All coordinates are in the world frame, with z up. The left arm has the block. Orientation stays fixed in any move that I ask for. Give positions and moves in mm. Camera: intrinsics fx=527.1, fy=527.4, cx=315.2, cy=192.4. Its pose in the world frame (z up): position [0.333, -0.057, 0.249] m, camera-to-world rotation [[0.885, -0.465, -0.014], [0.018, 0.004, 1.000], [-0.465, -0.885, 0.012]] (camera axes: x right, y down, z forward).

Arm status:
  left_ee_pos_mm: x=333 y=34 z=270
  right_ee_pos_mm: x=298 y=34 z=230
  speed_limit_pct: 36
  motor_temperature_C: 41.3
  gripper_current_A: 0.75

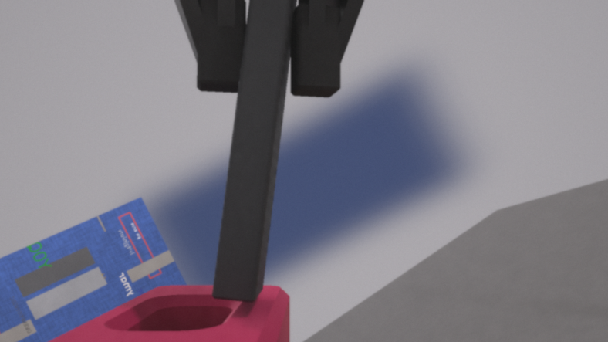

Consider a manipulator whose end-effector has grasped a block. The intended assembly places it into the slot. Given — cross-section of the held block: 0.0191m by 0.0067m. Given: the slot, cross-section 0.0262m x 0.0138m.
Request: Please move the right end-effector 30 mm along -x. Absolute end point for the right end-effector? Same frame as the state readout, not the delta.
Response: x=268 y=34 z=230
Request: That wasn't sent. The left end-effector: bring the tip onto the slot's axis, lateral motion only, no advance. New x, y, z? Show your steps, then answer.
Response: Now at x=333 y=34 z=270
Move by x=-8 y=-3 z=4
x: 333 - 8 = 325
y: 34 - 3 = 31
z: 270 + 4 = 274
=> x=325 y=31 z=274
